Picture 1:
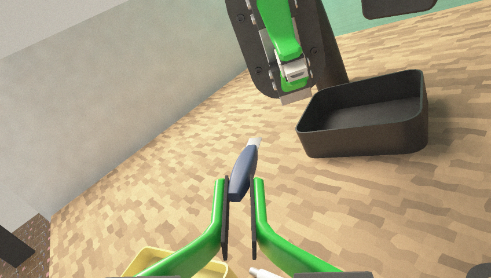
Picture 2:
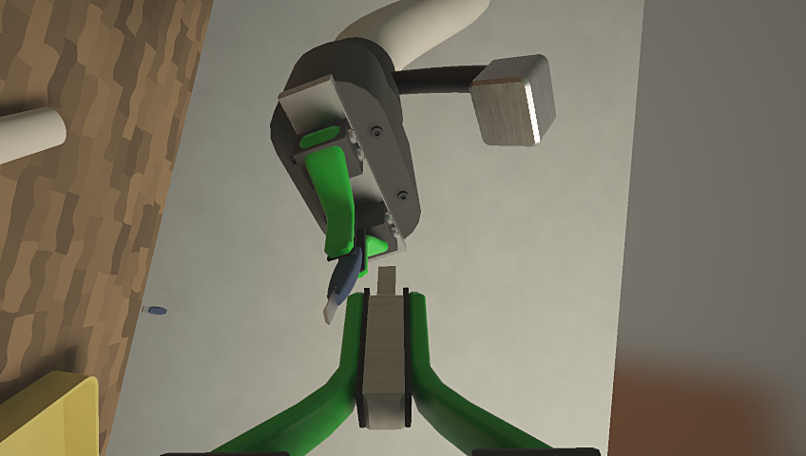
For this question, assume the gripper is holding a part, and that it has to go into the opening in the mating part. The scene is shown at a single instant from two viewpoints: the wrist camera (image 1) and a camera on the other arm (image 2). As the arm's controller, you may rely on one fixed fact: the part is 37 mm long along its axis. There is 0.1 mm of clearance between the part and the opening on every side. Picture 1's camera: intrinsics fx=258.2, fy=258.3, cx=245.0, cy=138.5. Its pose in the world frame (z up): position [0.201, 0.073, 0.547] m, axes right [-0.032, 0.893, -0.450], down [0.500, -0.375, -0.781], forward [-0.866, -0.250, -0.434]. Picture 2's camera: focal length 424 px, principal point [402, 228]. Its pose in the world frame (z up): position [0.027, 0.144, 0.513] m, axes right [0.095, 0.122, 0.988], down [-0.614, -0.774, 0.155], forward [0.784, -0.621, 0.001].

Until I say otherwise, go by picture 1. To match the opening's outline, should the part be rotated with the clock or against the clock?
against

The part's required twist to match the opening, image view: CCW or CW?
CCW

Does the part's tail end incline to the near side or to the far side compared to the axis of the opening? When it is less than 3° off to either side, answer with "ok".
Near side

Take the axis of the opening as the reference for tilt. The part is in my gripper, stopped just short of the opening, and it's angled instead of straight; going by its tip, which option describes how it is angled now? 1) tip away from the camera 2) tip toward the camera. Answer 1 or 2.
1

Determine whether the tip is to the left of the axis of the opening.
Yes

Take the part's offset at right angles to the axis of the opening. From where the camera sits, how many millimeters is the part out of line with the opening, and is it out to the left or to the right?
23.1 mm, to the left

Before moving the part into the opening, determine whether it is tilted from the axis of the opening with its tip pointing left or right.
Right

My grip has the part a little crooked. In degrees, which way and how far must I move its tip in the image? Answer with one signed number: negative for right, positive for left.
12°

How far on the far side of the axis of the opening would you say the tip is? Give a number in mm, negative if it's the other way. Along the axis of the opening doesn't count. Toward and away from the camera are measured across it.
19.7

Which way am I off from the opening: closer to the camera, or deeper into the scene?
Deeper into the scene.
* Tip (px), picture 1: [256, 138]
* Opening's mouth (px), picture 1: [297, 75]
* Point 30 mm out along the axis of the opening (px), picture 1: [314, 111]
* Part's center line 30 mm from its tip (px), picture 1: [239, 183]
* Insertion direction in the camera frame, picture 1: [-0.02, -0.58, 0.81]
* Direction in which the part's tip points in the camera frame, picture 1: [0.22, -0.51, 0.83]
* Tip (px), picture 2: [326, 317]
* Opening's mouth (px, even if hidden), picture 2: [387, 279]
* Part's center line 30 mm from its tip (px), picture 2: [351, 261]
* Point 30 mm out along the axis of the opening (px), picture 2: [389, 202]
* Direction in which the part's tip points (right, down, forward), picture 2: [-0.13, 0.45, -0.88]
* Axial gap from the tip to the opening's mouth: 9.5 mm
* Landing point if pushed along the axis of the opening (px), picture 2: [321, 346]
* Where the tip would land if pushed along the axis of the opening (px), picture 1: [255, 126]

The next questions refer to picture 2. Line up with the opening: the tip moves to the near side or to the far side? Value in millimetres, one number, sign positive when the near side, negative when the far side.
26.7

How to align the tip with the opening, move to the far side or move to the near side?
Near side

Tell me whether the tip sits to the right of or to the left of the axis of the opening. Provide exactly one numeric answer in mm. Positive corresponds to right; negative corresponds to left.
-14.2
